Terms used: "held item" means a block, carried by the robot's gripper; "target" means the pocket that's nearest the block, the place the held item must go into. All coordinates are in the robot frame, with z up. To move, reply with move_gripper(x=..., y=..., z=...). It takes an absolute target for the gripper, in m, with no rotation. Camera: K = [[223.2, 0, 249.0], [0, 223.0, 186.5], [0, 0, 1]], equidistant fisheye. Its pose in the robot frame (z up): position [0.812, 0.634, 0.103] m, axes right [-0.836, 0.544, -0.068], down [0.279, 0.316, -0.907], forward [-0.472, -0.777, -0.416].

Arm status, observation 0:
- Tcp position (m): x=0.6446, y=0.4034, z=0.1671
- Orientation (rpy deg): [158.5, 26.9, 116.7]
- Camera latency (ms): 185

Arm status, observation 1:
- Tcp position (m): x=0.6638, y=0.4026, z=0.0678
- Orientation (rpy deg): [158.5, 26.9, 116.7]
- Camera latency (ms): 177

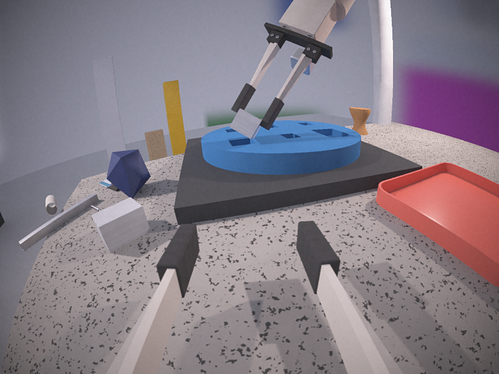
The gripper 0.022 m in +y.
move_gripper(x=0.6638, y=0.4246, z=0.0678)
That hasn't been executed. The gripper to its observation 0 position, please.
move_gripper(x=0.6446, y=0.4034, z=0.1671)
